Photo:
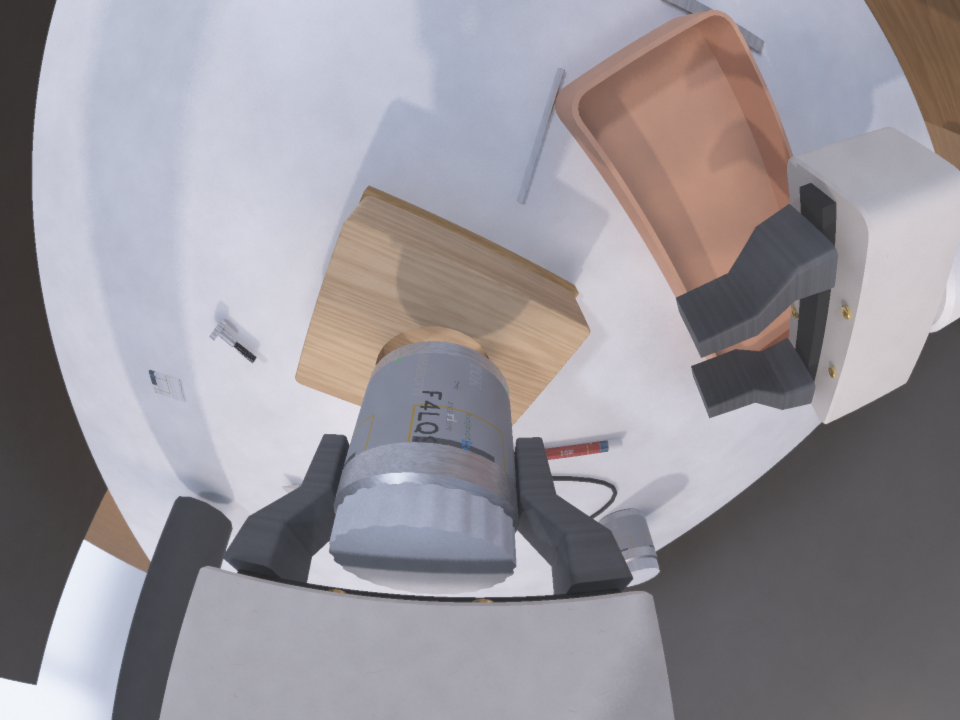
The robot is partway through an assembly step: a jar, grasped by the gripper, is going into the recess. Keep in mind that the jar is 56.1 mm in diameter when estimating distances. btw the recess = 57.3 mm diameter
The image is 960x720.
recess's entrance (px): [433, 375]
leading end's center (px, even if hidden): [438, 395]
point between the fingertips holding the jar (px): [431, 458]
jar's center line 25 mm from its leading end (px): [433, 444]
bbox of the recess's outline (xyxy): [375, 326, 491, 415]
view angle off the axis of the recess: 41 degrees
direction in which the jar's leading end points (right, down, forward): [0.00, -0.62, 0.78]
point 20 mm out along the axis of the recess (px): [431, 404]
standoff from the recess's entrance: 31.6 mm
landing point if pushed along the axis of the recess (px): [441, 347]

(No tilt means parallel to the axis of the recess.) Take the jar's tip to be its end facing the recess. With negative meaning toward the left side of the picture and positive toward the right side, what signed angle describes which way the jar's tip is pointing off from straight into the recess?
+2°

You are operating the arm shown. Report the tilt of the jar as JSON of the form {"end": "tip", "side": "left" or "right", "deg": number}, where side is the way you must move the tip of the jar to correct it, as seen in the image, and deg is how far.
{"end": "tip", "side": "left", "deg": 2}

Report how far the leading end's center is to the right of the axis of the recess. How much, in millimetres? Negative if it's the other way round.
2.8

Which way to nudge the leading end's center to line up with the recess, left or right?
left

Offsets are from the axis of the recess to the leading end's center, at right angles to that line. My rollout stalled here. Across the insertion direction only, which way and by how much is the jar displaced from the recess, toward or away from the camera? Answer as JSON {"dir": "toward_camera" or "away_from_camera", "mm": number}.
{"dir": "toward_camera", "mm": 17.0}
